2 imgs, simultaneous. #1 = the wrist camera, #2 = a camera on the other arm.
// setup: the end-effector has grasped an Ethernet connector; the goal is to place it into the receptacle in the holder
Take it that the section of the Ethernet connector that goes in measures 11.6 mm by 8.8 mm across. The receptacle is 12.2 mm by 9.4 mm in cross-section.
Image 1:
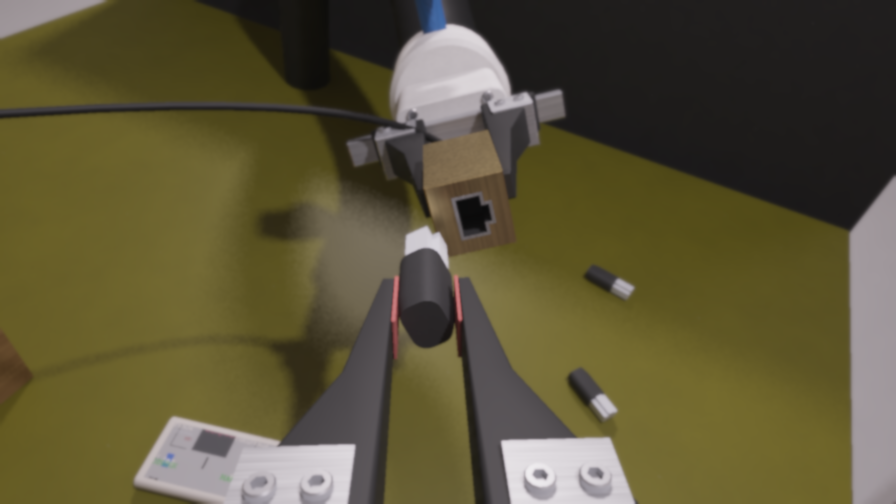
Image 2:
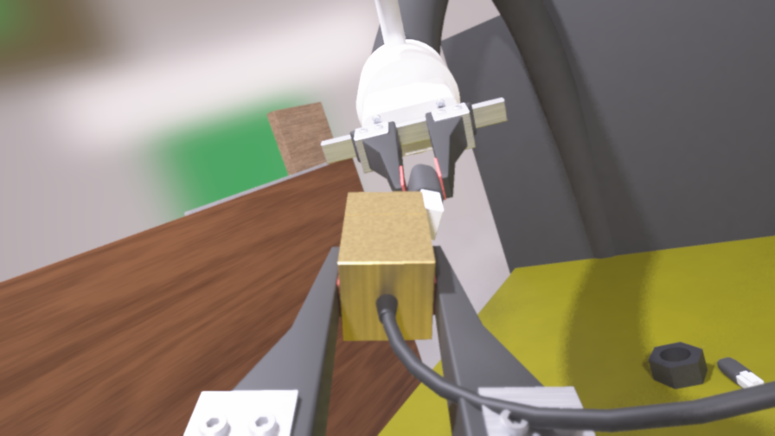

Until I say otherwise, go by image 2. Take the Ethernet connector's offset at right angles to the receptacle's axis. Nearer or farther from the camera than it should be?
farther
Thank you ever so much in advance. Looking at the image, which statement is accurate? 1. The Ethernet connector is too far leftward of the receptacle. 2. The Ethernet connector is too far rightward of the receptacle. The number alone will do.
2
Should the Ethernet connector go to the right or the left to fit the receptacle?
It should go to the left.
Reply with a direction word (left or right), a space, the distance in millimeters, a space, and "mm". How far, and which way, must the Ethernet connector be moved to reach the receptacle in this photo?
left 14 mm
